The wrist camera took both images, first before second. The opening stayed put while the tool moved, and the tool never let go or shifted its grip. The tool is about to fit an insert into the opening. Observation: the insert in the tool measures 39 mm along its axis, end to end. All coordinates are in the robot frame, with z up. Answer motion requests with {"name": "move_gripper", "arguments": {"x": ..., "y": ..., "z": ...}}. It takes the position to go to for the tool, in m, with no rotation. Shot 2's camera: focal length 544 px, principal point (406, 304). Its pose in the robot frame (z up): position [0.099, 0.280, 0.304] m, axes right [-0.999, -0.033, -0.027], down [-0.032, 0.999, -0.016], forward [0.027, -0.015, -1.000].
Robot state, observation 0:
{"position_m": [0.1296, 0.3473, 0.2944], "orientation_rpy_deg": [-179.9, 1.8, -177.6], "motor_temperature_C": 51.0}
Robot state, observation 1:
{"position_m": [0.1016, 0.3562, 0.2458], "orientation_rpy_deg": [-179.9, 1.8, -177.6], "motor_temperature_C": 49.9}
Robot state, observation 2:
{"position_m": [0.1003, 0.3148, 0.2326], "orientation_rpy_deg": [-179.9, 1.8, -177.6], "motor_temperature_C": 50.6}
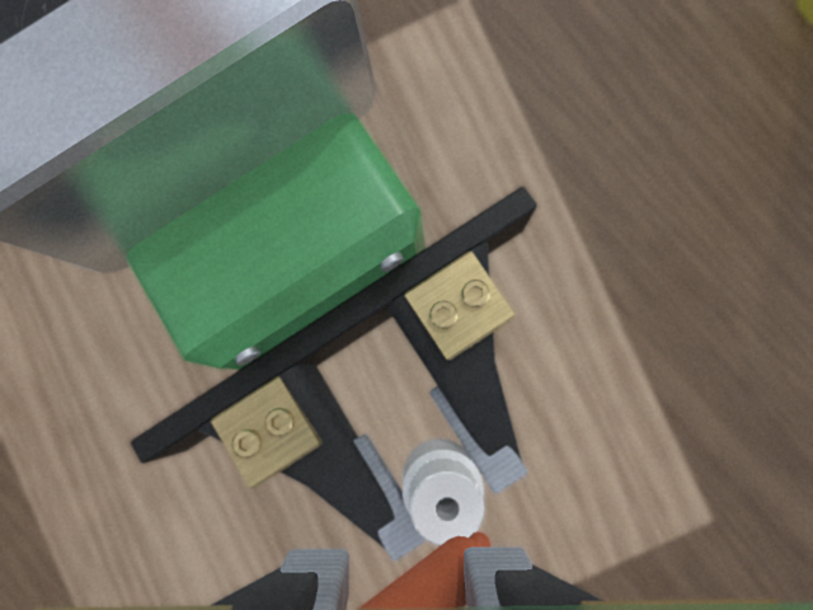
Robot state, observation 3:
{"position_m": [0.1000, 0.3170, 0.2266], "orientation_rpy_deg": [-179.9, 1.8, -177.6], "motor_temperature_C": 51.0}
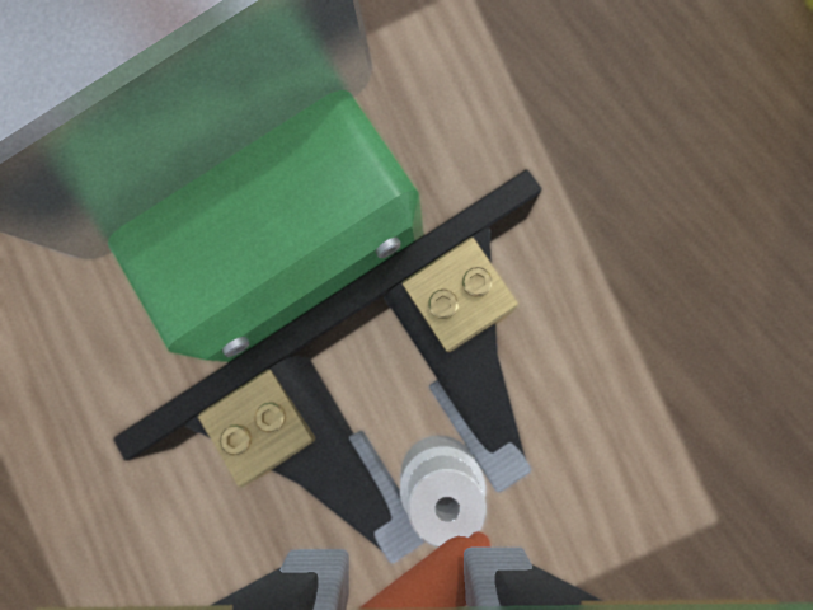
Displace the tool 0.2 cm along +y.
{"name": "move_gripper", "arguments": {"x": 0.1000, "y": 0.3190, "z": 0.2266}}

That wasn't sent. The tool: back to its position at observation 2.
{"name": "move_gripper", "arguments": {"x": 0.1003, "y": 0.3148, "z": 0.2326}}
